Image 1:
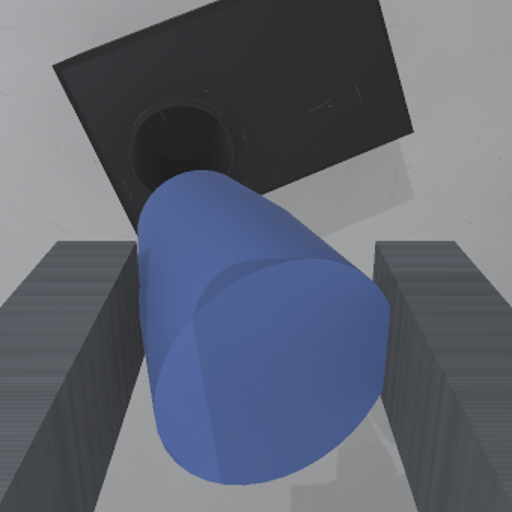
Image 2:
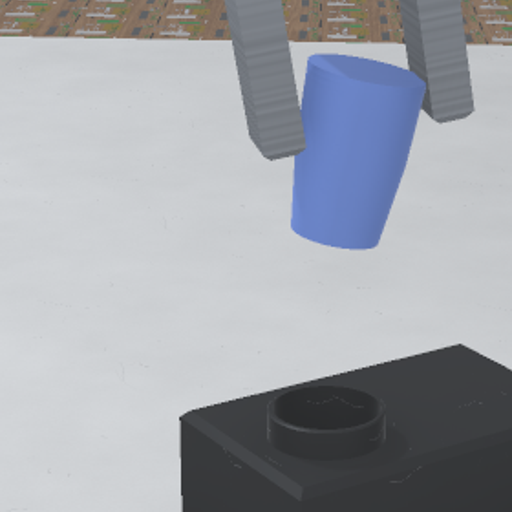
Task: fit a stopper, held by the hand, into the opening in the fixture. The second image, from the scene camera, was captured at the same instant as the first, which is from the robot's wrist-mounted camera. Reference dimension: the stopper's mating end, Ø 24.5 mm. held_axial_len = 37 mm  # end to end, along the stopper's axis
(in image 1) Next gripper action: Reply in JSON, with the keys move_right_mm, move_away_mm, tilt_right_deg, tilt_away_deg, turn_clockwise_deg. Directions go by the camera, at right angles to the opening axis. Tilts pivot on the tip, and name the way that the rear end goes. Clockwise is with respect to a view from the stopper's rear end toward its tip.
{"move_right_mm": -1.3, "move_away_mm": -0.6, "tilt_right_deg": -10, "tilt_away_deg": -1, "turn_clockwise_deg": 0}
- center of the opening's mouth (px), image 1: (182, 154)
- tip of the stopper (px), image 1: (197, 225)
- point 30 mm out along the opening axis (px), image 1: (186, 198)
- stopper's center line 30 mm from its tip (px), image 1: (260, 333)
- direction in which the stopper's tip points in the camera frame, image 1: [-0.35, -0.27, 0.90]
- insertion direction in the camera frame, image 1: [-0.17, -0.27, 0.95]
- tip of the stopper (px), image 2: (334, 234)
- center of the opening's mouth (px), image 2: (326, 407)
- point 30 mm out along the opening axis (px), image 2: (327, 283)
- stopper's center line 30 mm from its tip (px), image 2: (361, 102)
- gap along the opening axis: 41.7 mm
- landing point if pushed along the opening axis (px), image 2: (333, 407)
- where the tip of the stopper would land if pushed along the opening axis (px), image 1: (188, 156)

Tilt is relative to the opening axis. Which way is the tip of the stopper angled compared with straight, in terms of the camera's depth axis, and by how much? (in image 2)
Toward the camera, 1.7°
